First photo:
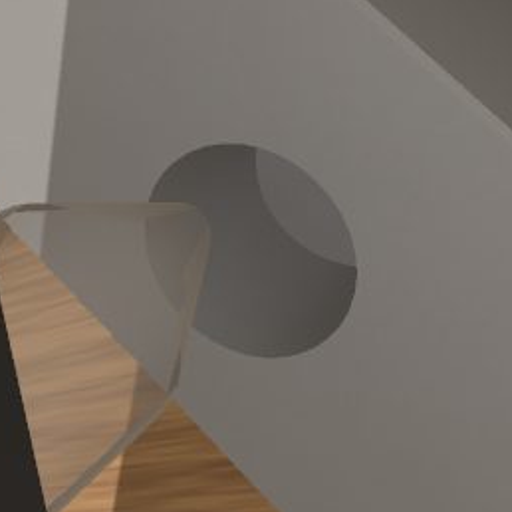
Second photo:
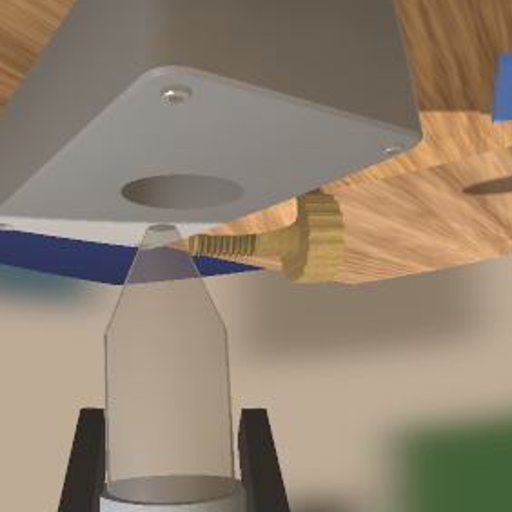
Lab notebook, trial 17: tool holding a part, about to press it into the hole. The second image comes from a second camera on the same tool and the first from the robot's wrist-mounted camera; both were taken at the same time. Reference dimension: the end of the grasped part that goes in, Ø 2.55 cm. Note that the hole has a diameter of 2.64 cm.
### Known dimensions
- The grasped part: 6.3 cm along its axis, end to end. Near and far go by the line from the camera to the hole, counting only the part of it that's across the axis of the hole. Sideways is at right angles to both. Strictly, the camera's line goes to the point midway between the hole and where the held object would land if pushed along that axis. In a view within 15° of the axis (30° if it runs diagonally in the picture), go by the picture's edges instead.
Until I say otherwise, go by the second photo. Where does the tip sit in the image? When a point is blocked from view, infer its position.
(161, 227)
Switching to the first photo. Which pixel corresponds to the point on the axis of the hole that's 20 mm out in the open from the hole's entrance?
(148, 326)
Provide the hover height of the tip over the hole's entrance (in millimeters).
7
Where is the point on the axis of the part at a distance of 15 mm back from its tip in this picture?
(110, 287)
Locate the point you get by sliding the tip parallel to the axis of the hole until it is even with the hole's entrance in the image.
(214, 208)
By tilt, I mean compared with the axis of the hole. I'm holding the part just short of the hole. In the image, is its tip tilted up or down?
Up
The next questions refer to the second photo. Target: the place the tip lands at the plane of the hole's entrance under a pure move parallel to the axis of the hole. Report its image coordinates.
(162, 199)
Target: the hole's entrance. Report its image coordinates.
(182, 193)
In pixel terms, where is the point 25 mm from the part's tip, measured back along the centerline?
(165, 342)
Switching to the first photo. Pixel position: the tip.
(185, 228)
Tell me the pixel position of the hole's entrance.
(243, 253)
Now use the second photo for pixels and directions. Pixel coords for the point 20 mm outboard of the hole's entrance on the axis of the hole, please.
(182, 286)
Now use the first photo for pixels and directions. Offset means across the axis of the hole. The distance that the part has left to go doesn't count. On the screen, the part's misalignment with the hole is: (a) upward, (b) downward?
(a) upward
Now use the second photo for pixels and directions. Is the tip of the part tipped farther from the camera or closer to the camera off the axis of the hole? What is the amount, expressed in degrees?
1° farther
